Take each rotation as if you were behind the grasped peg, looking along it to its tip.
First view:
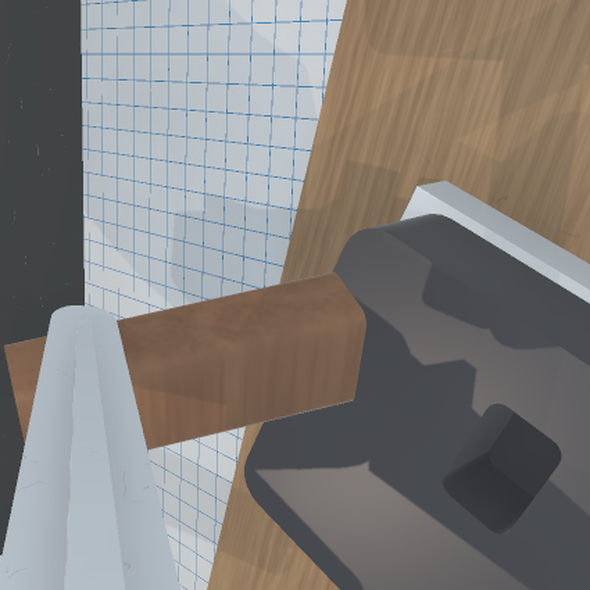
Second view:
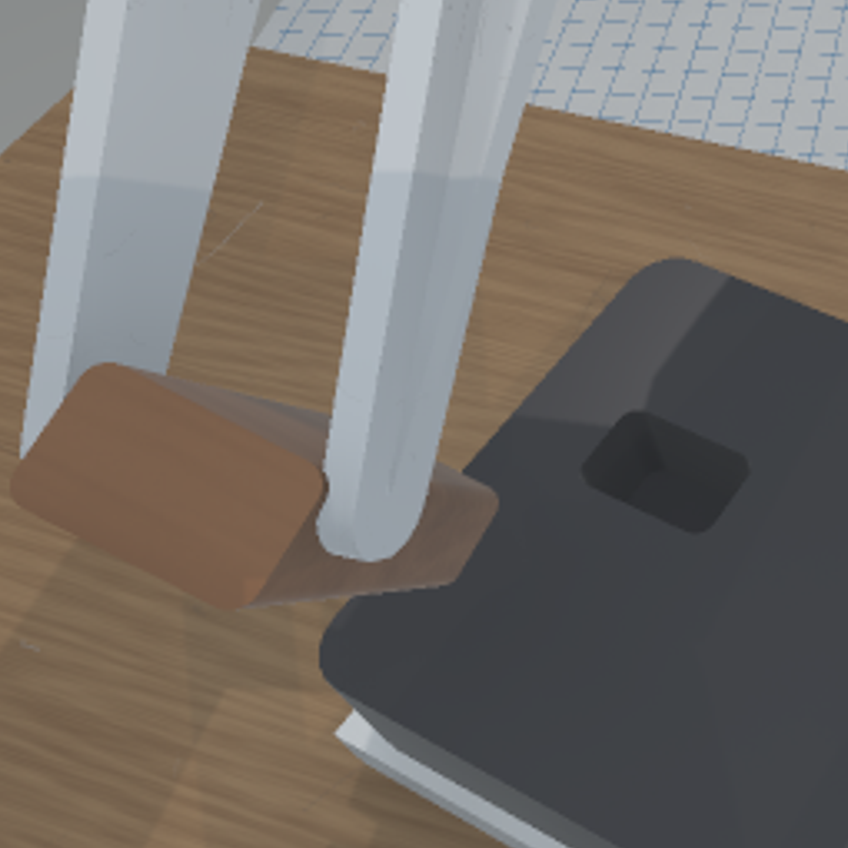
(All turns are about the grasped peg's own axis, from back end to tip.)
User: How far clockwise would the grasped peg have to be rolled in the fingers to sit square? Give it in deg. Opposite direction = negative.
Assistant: -15
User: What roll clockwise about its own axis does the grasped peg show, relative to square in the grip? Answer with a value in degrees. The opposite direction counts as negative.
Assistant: 15
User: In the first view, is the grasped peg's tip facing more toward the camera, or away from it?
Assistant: away
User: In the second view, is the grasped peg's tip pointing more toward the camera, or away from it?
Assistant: away
